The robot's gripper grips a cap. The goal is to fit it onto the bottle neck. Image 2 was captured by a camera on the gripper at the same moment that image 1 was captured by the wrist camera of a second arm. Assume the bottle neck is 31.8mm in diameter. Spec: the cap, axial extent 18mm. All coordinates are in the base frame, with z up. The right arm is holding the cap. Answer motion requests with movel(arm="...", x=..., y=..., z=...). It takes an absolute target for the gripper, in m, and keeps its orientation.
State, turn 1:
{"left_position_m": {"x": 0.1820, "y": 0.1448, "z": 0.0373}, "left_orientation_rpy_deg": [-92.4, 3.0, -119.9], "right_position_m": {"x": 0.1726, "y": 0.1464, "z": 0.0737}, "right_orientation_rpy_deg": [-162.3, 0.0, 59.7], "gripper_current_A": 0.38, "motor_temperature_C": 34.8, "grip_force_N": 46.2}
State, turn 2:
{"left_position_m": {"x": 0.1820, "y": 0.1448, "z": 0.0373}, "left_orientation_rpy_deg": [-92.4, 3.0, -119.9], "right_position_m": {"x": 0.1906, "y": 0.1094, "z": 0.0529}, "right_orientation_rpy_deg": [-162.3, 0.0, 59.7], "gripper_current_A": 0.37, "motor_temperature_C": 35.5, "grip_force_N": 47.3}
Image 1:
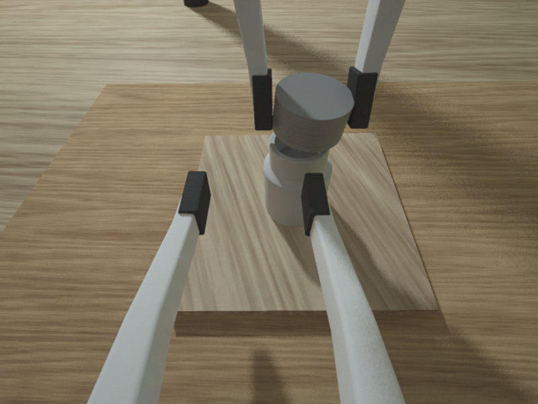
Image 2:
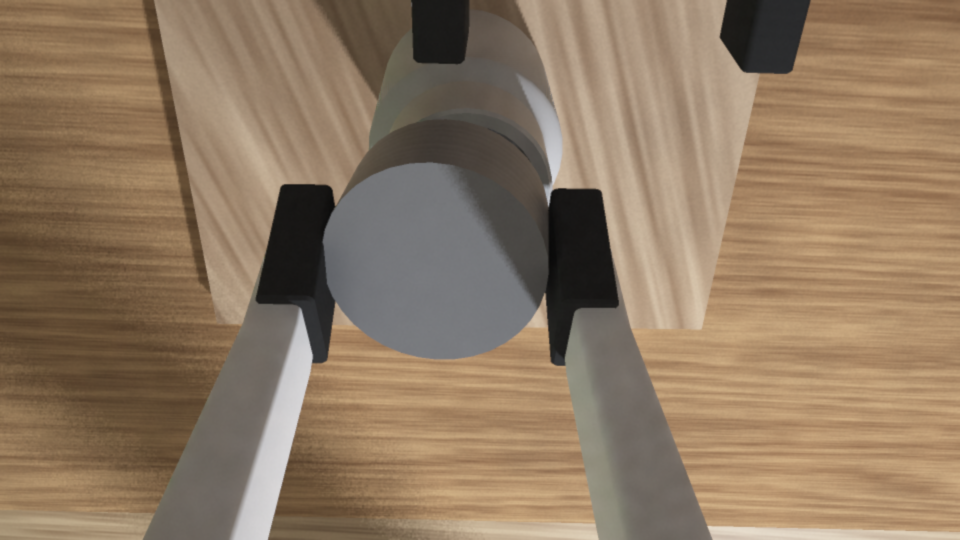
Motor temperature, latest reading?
35.5 C
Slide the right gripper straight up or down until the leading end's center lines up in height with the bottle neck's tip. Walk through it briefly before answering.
Now at {"x": 0.1906, "y": 0.1094, "z": 0.0529}
Move by {"x": 0.0000, "y": 0.0000, "z": -0.0084}
x: 0.1906 + 0.0000 = 0.1906
y: 0.1094 + 0.0000 = 0.1094
z: 0.0529 - 0.0084 = 0.0445
=> movel(arm="right", x=0.1906, y=0.1094, z=0.0445)
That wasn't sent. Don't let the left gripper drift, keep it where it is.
movel(arm="left", x=0.1820, y=0.1448, z=0.0373)
